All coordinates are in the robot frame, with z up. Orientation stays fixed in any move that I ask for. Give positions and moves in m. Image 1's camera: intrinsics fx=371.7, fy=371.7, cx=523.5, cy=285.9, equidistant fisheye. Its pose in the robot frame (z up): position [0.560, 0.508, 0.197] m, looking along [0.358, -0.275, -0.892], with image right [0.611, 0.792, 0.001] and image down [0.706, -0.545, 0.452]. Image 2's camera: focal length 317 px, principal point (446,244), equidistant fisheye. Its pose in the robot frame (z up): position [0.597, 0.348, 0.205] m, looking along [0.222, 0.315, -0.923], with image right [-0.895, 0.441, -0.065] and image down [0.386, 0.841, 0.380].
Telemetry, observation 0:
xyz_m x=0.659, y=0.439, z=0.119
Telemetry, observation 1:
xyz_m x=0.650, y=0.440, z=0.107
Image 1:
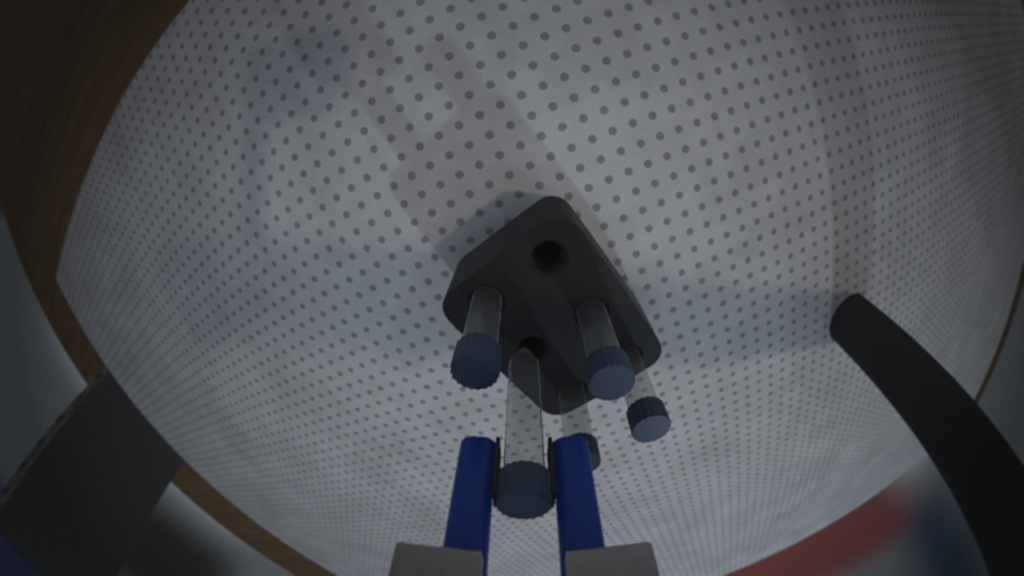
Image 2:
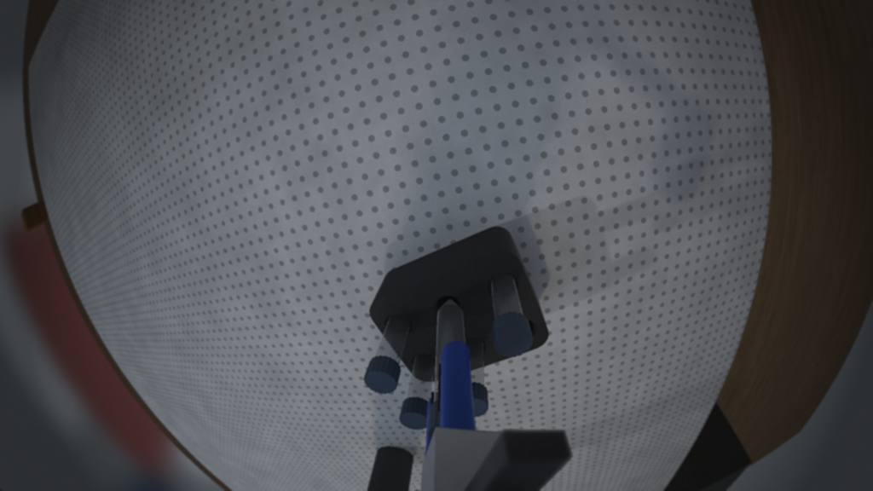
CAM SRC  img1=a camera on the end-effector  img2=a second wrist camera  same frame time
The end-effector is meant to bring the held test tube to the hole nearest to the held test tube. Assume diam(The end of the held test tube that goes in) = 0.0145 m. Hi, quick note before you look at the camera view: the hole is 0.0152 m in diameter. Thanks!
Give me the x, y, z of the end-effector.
x=0.650, y=0.440, z=0.107
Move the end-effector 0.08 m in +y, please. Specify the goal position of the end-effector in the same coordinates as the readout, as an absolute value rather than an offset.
x=0.650, y=0.520, z=0.107
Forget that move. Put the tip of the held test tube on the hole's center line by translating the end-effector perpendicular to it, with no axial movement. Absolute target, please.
x=0.653, y=0.443, z=0.107
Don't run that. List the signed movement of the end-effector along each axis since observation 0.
x=-0.009, y=0.001, z=-0.012
